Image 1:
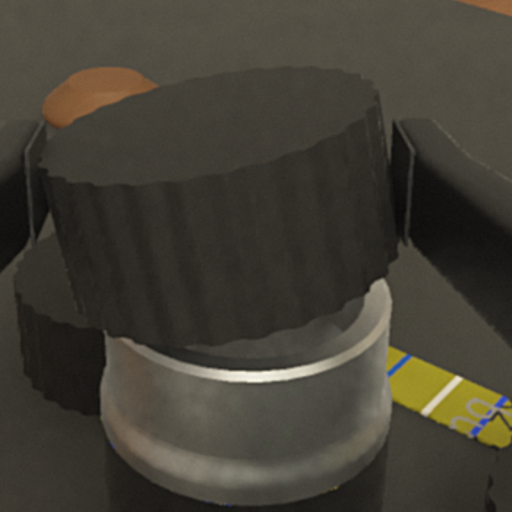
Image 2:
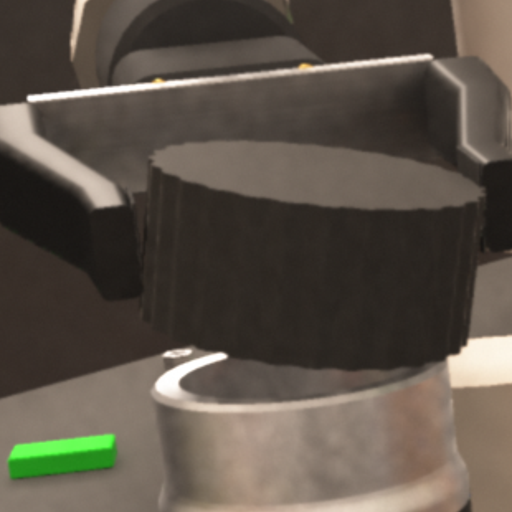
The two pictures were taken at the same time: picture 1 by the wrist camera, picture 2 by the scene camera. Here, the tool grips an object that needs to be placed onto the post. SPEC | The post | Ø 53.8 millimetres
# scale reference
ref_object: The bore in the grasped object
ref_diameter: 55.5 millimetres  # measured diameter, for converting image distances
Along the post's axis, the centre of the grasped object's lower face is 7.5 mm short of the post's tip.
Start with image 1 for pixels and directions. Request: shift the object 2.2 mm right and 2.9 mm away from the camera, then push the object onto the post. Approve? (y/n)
No. Swing the object's tail end 11° right and 5° toward the camera, pivoting on its lower end. Then make that move, and guide it straight on.
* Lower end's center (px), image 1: (234, 260)
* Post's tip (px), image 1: (246, 287)
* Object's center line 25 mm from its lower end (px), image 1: (208, 131)
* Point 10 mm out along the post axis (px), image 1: (246, 240)
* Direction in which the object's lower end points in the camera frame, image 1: [0.20, 0.93, 0.32]
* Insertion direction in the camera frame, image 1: [0.01, 0.91, 0.42]
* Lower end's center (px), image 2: (305, 323)
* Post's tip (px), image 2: (299, 368)
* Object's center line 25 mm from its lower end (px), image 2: (317, 186)
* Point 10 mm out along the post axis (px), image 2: (293, 313)
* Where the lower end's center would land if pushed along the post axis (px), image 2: (309, 363)
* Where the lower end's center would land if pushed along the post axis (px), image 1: (234, 295)
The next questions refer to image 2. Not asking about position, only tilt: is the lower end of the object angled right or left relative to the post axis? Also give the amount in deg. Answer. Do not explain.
Left, 11°
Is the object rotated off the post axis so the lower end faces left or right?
Left
